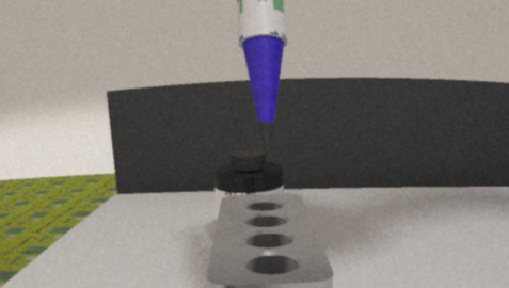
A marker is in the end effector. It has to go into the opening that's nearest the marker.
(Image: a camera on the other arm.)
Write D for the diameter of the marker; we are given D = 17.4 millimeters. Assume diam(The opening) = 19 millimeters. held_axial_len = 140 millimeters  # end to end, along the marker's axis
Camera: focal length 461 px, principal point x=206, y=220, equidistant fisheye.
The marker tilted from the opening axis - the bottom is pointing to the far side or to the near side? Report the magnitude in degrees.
Near side, 18.3°
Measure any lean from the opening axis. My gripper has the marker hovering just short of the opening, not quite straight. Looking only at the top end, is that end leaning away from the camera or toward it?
Away from the camera.
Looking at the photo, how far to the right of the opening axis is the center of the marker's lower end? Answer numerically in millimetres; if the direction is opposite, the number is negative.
-0.6
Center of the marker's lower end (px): x=267, y=151
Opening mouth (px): x=271, y=262
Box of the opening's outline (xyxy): [245, 252, 298, 272]
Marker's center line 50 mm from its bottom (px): x=261, y=16
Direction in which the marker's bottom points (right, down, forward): [0.01, 1.00, -0.01]
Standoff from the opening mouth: 40.0 mm
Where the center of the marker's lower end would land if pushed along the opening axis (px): x=270, y=261
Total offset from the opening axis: 1.0 mm
